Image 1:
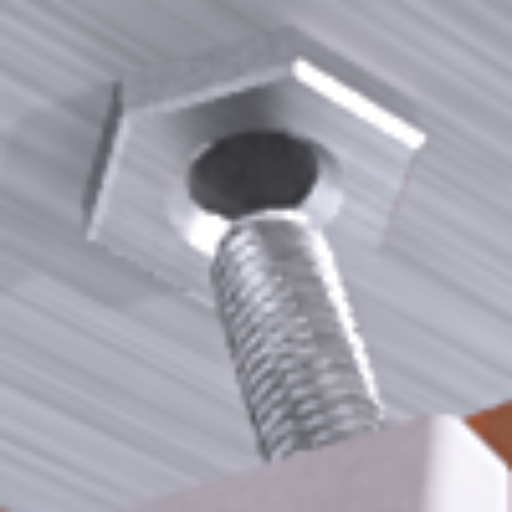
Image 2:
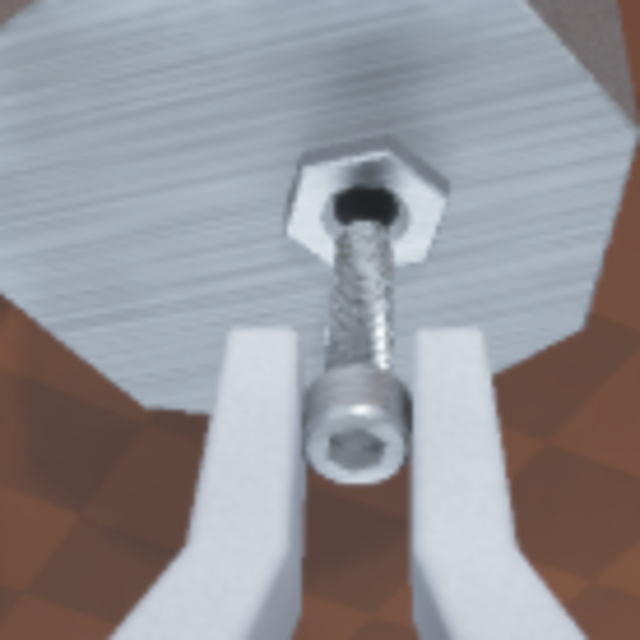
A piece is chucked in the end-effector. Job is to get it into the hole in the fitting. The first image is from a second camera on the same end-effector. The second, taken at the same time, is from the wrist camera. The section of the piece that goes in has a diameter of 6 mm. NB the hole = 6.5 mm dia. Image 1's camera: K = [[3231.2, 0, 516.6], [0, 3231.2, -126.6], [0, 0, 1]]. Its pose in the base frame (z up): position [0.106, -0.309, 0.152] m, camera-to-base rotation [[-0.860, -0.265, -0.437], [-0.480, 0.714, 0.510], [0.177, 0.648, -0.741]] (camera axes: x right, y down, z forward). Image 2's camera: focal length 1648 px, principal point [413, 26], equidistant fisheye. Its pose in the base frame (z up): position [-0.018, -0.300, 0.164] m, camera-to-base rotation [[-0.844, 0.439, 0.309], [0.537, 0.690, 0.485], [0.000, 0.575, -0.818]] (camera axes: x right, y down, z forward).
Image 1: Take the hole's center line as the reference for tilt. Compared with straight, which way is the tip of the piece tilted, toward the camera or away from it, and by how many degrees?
Away from the camera, 2.6°
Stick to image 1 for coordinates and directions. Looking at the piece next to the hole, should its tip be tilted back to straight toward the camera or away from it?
Its tip should be tilted back toward the camera.
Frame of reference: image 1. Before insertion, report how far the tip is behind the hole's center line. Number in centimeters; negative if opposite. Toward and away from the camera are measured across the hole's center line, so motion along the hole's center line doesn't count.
0.00
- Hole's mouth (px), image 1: [255, 194]
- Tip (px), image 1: [265, 252]
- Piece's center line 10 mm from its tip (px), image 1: [311, 403]
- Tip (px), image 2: [364, 244]
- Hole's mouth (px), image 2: [365, 217]
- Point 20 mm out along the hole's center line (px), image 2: [360, 365]
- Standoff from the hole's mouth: 0.39 cm
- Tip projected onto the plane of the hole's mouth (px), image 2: [365, 217]
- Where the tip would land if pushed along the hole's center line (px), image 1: [255, 193]
